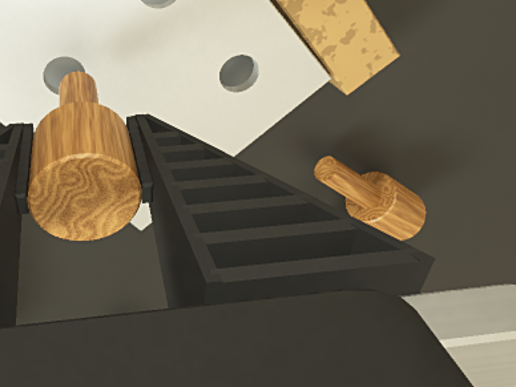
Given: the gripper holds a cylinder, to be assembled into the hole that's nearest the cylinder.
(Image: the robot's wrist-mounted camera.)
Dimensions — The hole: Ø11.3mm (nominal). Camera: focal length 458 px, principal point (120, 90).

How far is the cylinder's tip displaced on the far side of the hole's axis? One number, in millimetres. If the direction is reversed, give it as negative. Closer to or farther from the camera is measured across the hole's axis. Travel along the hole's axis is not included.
-1
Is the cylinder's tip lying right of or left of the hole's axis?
Right
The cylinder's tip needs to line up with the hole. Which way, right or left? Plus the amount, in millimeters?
Left, 3 mm
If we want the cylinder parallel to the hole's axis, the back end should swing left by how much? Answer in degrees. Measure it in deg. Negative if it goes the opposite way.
+0.4
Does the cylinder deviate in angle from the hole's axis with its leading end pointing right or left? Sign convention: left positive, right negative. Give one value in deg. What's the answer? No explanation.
+0.4
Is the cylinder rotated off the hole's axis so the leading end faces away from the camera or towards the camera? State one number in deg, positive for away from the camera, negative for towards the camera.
-3.8
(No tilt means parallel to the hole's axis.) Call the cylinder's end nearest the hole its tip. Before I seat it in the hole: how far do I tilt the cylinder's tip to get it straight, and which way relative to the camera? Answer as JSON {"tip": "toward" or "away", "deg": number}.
{"tip": "away", "deg": 3.8}
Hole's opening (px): (64, 76)
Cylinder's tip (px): (78, 88)
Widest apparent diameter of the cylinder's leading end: 37 px
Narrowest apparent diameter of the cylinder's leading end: 32 px
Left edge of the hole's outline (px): (43, 76)
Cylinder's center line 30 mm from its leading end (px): (83, 164)
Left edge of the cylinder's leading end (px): (59, 88)
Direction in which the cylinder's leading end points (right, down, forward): [-0.11, -0.48, 0.87]
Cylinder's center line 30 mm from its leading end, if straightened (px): (81, 155)
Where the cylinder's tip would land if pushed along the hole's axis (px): (77, 71)
